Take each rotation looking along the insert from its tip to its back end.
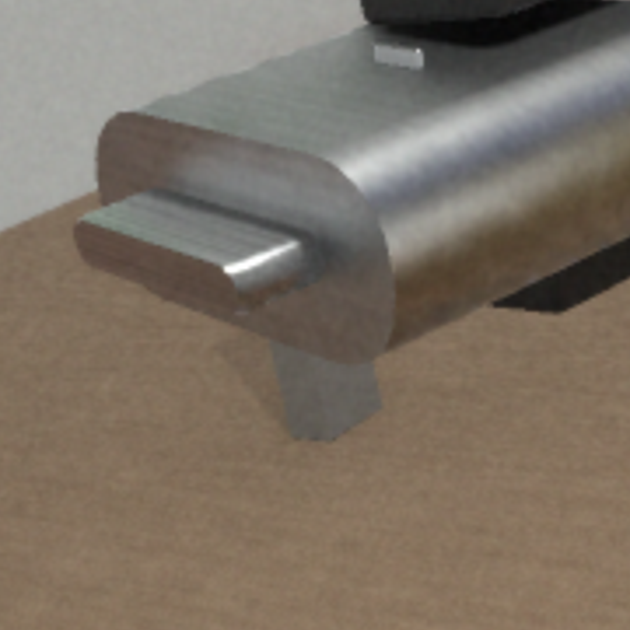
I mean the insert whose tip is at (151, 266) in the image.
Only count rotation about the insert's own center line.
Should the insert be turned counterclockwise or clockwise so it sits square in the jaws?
Counterclockwise
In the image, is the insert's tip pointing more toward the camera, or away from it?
Toward
